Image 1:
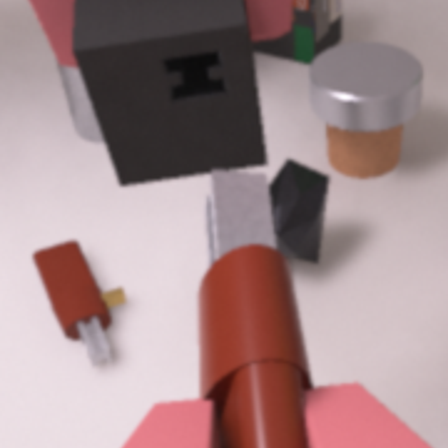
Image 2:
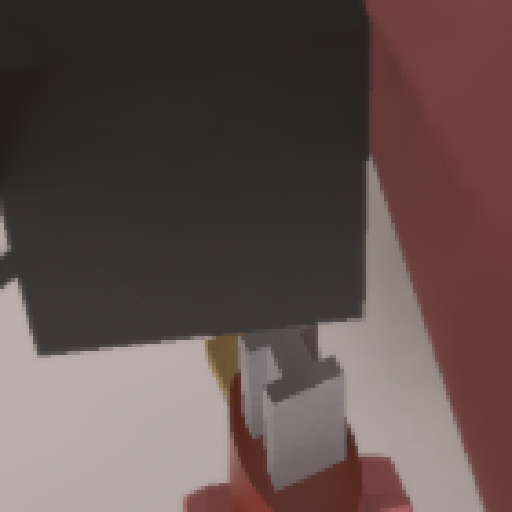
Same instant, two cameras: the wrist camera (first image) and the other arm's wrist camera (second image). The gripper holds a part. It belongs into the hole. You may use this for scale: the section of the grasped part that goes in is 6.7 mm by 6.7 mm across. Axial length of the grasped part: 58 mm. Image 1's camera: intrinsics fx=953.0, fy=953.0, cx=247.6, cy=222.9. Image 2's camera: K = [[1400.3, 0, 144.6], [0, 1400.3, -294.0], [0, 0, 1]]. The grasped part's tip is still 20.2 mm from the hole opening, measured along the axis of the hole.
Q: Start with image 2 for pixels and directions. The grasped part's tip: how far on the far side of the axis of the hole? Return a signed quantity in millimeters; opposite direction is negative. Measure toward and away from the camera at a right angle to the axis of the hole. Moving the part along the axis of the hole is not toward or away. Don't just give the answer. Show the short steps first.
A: Image 2: tip at (290, 354), hole at (237, 232)
Image 1: tip at (234, 189), hole at (195, 77)
Let g be the gap along the axis, d the offset away from image 2's camera, and s the offset to the right in image 2
s ≈ 3.6 mm
In image 2 it looks 9.7 mm out along the axis: 0.52 g - 0.85 d + 0.03 s = 9.7
In image 1 it looks 13.8 mm out along the axis: 0.67 g + 0.73 d - 0.15 s = 13.8
Solving: g = 20.2 mm, d = 1.1 mm
Answer: 1.1
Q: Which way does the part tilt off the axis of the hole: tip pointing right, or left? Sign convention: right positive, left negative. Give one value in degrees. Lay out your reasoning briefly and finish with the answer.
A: Tip at (290, 354)
20 mm back along its center line: (294, 464)
If it were straight, that would be at (294, 464)
The difference has a component of 0.0 px left
At about 10.94 px/mm, that's 0.0 / 10.94 = 0.0 mm
Its rear end leans asin(0.0 / 20) = 0° that way
Answer: 0
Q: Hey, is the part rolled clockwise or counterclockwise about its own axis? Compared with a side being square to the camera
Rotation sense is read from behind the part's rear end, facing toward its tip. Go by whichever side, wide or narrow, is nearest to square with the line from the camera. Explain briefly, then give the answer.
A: Across its tip, its midline runs from (254, 370) to (327, 338)
Square to the camera, that would run from (250, 354) to (331, 354)
So it's rolled about 24° clockwise
Answer: Clockwise
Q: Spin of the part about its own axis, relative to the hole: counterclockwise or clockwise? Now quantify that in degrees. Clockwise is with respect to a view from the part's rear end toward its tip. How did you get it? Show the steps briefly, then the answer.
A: Across its tip, its midline runs from (254, 370) to (327, 338)
Matched to the hole, that would run from (250, 359) to (330, 349)
So it's rolled about 17° clockwise
Answer: 17 deg clockwise
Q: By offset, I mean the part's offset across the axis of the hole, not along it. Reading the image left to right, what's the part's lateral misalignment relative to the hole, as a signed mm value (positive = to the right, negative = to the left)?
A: +3.6 mm
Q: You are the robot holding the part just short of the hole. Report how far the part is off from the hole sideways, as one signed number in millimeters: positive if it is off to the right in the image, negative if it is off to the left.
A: +3.6 mm
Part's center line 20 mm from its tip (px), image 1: (248, 326)
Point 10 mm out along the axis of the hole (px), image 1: (199, 130)
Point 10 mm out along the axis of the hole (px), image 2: (243, 303)
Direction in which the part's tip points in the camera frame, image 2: [-0.08, -0.79, -0.61]
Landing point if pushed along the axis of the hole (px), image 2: (285, 217)
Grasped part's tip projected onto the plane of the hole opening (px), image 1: (223, 77)
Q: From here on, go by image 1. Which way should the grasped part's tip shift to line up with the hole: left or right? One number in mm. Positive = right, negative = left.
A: -3.8
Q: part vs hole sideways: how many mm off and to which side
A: 3.8 mm, right
